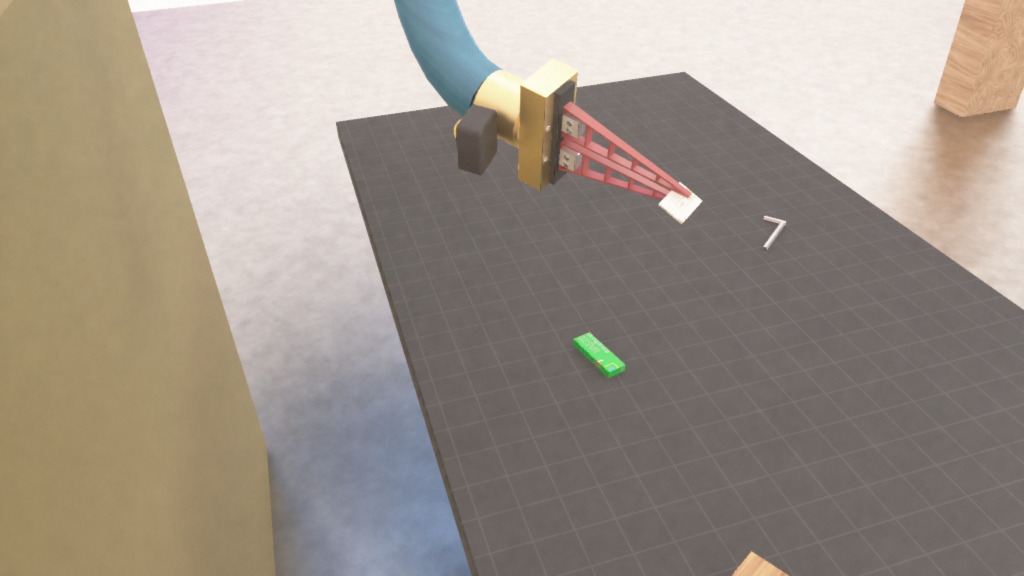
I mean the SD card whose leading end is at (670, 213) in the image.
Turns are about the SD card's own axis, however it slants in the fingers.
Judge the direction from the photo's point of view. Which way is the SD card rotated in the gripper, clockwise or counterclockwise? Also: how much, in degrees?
17° clockwise
